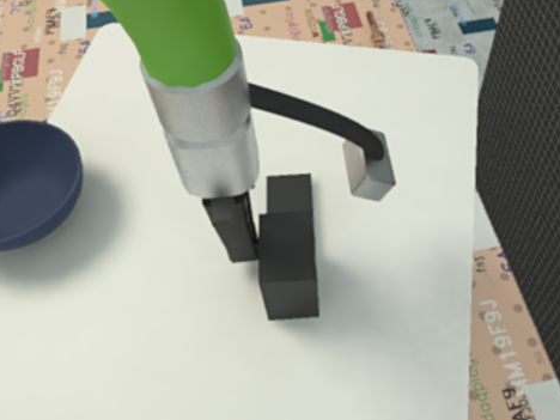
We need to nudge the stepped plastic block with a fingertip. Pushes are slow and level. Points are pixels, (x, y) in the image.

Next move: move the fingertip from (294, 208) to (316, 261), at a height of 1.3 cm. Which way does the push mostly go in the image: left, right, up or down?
down

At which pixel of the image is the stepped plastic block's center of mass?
(290, 257)

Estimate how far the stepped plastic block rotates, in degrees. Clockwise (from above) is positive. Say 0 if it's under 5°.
14
